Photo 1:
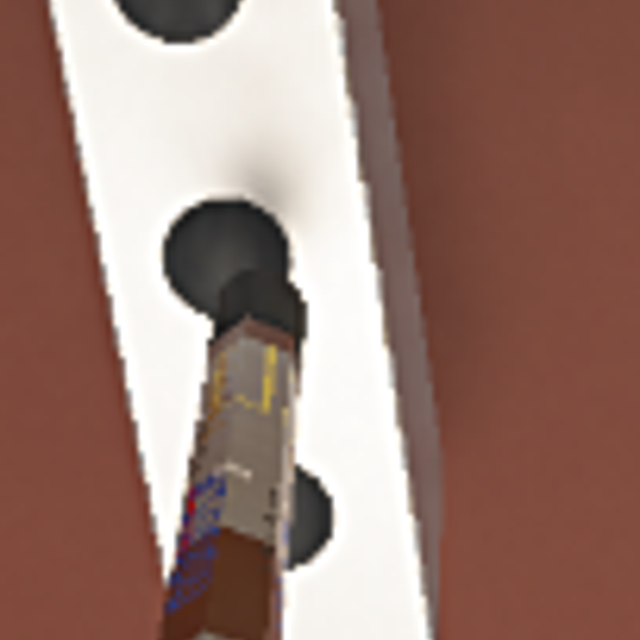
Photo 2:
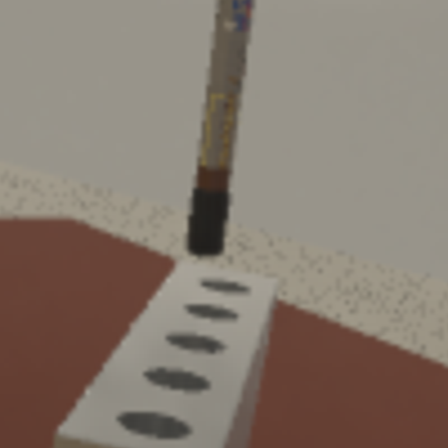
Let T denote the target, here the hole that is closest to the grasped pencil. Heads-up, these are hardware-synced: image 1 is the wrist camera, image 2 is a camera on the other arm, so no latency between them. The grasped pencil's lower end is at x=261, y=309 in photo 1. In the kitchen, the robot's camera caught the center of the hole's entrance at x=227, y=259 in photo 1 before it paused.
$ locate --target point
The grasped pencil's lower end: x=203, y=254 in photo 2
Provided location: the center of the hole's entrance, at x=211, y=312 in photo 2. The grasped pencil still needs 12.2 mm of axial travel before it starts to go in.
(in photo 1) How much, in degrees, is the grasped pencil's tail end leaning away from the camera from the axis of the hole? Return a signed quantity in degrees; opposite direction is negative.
-3.9
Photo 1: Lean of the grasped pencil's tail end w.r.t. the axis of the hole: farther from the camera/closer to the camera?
closer
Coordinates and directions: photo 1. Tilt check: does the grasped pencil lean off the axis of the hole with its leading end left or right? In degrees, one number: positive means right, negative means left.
-0.8
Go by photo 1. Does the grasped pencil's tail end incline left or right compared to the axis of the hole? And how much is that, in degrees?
right, 0.8 degrees
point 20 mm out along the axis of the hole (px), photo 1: x=209, y=342
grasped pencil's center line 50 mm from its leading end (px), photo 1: x=235, y=525
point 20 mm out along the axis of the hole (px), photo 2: x=227, y=222
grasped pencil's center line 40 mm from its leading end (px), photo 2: x=227, y=67
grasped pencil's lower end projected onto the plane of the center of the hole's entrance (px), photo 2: x=194, y=308
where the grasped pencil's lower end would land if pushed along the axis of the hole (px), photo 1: x=269, y=260
